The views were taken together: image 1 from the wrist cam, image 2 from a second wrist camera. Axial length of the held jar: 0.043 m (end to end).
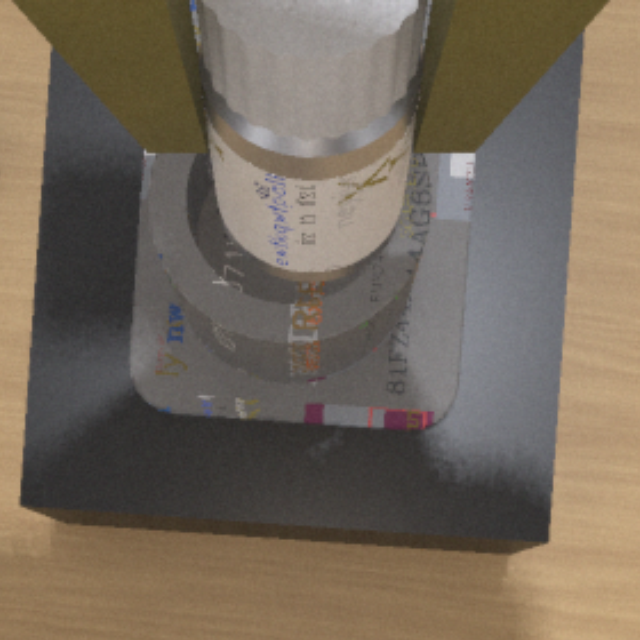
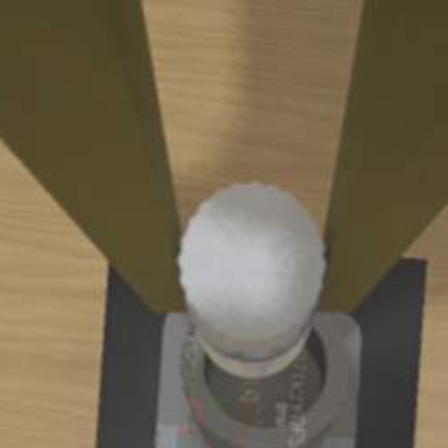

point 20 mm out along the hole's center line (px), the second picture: (267, 332)
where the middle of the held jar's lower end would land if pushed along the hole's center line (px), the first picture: (310, 237)
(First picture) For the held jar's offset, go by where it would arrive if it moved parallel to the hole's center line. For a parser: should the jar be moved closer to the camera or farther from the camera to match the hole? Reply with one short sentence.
It should be moved farther from the camera.
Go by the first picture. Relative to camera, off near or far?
Near
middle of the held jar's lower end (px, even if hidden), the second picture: (253, 323)
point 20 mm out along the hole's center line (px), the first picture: (286, 138)
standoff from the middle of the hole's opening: 11.7 mm
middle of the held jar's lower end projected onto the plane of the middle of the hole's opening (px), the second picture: (253, 343)
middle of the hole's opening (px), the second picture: (265, 366)
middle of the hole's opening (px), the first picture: (289, 200)
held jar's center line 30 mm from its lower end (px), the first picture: (311, 48)
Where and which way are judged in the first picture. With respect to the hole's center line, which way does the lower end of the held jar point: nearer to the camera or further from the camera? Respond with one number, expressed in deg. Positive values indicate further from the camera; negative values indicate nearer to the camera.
-11
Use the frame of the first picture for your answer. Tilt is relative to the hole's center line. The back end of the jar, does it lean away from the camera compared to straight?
Yes
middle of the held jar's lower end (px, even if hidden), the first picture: (310, 206)
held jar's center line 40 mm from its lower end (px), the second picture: (252, 268)
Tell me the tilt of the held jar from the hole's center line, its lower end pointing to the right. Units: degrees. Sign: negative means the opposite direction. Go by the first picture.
-1
